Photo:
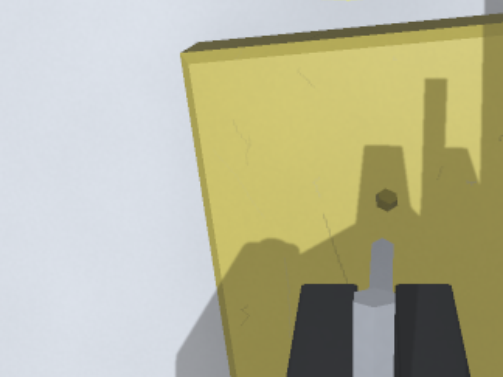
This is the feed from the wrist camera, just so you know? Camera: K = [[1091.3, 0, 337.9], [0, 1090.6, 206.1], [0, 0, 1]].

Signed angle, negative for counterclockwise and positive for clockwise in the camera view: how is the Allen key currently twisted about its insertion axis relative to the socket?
7°

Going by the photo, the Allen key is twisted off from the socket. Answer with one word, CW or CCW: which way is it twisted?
CW

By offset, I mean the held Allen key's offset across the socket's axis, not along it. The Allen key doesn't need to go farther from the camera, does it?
Yes, it does.

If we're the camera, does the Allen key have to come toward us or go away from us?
away from us

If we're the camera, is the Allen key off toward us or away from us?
toward us

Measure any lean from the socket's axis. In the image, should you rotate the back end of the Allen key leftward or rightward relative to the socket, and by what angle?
Leftward, 6°

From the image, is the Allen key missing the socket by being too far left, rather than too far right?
No

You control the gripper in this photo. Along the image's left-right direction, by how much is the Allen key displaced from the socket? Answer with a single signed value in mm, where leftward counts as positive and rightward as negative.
-1.5 mm

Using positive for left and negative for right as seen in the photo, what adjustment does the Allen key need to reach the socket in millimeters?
+1.5 mm
